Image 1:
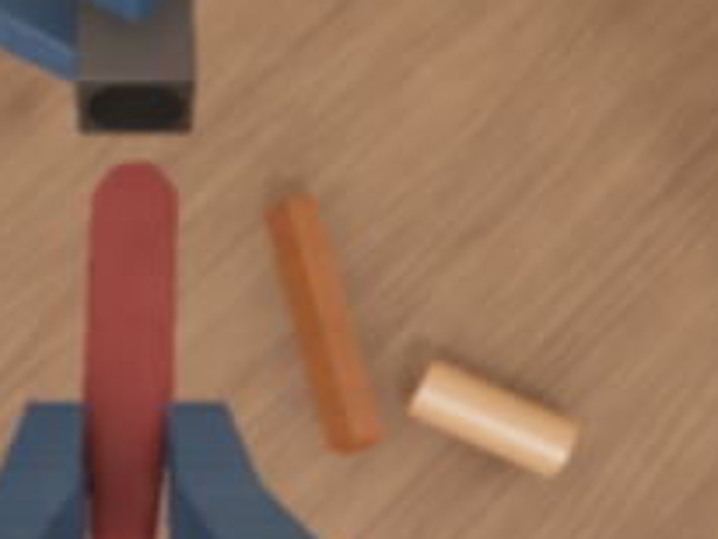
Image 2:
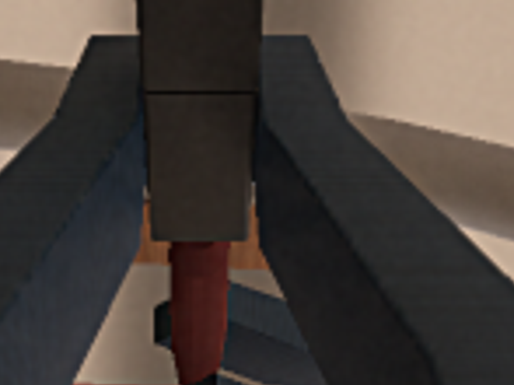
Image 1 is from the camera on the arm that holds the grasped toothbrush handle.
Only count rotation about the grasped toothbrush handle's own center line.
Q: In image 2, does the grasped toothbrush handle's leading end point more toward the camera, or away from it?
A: Toward
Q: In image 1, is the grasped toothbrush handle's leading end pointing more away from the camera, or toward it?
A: Away
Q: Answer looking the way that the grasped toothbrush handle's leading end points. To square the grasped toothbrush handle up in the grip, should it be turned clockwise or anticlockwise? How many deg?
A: Clockwise, 9°
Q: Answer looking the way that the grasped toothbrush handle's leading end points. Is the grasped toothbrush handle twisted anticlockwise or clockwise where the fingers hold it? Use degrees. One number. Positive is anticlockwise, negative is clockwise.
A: 9
